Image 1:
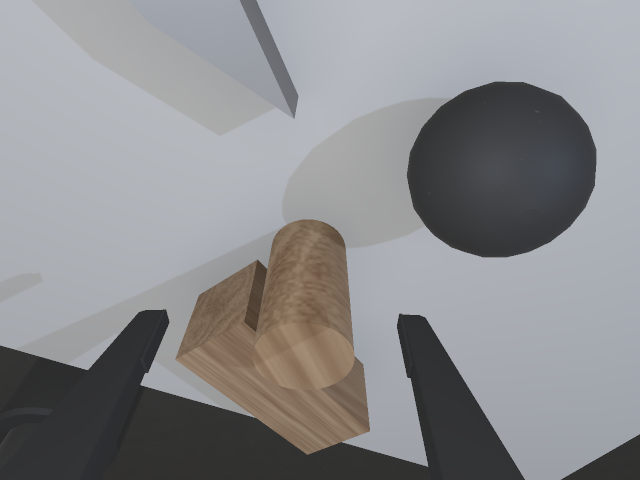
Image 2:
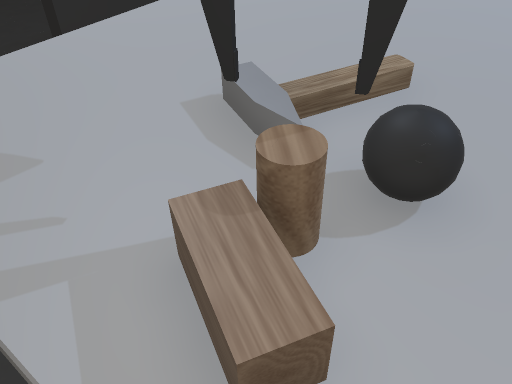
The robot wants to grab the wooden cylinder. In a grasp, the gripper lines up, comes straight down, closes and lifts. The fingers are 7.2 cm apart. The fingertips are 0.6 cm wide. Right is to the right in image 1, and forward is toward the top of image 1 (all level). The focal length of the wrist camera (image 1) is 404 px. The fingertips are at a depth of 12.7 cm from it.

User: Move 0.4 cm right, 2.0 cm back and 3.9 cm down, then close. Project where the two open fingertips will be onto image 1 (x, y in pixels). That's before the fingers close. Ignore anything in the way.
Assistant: (216, 282) and (386, 286)

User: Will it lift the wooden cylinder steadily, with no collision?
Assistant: No.
